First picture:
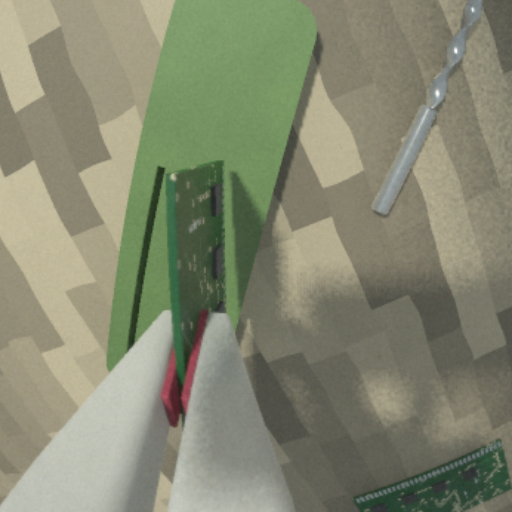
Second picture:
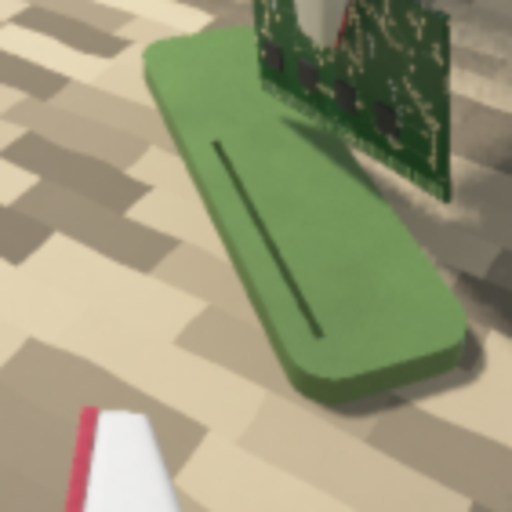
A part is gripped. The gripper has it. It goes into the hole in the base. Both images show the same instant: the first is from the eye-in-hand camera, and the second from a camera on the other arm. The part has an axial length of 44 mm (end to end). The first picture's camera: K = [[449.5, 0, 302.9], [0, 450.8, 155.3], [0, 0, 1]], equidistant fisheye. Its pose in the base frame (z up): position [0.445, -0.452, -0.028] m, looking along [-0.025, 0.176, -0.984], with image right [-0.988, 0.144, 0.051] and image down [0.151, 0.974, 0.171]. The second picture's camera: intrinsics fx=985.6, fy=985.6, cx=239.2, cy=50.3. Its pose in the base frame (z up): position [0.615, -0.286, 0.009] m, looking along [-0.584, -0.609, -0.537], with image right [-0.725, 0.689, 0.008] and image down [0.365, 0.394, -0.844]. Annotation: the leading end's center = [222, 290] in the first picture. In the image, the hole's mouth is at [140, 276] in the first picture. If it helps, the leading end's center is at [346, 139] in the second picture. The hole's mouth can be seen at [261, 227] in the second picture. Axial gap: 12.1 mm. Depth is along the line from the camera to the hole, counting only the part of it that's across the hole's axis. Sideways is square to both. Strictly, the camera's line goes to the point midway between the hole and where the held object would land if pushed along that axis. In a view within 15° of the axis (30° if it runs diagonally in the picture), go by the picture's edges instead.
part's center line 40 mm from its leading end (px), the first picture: [186, 362]
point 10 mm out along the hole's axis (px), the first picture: [130, 291]
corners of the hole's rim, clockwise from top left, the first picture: [157, 169], [164, 171], [131, 363], [125, 361]
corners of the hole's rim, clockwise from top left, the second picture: [212, 143], [220, 142], [324, 332], [314, 335]
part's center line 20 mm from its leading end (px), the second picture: [341, 65]
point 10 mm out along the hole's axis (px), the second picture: [262, 193]
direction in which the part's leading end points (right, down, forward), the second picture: [0.11, 0.88, 0.46]
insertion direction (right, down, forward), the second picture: [-0.01, 0.84, 0.54]
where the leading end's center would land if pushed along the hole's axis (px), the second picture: [342, 179]
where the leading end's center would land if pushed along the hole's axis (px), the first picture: [227, 271]

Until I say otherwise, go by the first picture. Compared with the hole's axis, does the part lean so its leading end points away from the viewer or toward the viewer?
away

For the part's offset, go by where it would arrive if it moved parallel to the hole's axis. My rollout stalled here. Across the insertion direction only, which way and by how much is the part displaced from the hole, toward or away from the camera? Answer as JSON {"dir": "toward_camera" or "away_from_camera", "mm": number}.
{"dir": "toward_camera", "mm": 14.4}

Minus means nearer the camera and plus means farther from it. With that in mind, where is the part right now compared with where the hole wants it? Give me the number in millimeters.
-14.4 mm

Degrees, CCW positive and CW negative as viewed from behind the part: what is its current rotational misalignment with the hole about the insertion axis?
14.9°

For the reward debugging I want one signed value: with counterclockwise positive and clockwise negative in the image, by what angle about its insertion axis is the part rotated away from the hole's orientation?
14.9°

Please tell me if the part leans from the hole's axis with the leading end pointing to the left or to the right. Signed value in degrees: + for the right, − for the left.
5.8

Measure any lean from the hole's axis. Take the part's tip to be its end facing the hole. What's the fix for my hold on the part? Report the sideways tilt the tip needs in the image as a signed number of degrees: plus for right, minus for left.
-5.8°

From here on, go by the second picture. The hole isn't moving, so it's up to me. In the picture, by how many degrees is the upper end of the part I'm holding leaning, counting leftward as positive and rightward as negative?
6.9°

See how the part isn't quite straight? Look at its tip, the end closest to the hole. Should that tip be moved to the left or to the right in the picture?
Left

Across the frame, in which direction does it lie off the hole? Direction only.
right

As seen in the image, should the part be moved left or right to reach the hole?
Left
